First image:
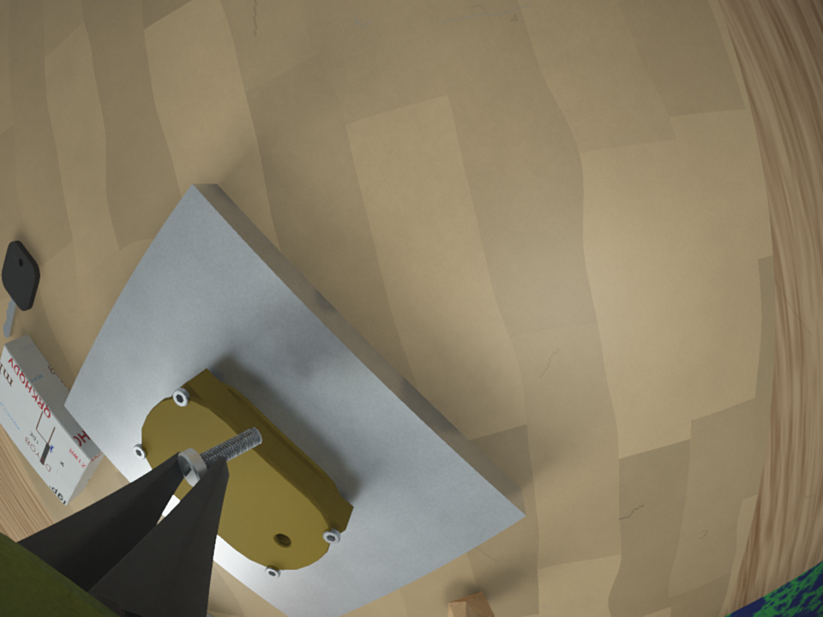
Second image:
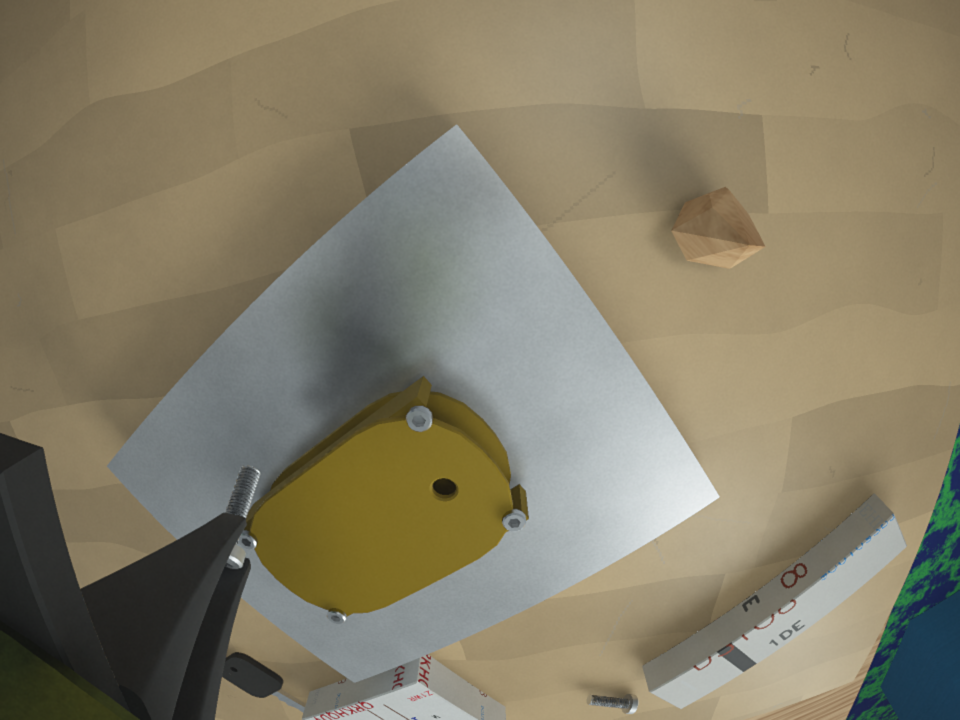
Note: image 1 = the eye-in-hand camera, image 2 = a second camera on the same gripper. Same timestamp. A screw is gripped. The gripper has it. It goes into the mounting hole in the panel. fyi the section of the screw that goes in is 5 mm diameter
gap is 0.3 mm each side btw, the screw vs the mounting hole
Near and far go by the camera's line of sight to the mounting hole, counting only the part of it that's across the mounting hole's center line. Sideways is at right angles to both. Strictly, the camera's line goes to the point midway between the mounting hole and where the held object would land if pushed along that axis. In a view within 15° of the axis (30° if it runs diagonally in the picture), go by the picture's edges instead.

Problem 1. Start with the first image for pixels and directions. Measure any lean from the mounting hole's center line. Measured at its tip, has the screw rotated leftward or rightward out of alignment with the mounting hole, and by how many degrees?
Rightward, 21°
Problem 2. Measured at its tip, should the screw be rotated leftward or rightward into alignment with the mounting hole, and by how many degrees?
Leftward, 21°
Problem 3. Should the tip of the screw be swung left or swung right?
It should be swung left.
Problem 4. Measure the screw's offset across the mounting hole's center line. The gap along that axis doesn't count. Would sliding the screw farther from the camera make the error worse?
No
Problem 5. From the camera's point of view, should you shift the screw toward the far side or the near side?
The far side
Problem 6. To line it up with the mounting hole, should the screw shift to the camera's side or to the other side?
the other side
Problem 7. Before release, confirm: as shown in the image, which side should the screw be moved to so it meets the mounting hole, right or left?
Right
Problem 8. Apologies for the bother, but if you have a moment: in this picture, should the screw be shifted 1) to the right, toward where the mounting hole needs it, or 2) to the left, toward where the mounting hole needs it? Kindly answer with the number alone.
1
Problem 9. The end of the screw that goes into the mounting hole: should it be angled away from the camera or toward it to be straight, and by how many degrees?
Away from the camera, 14°
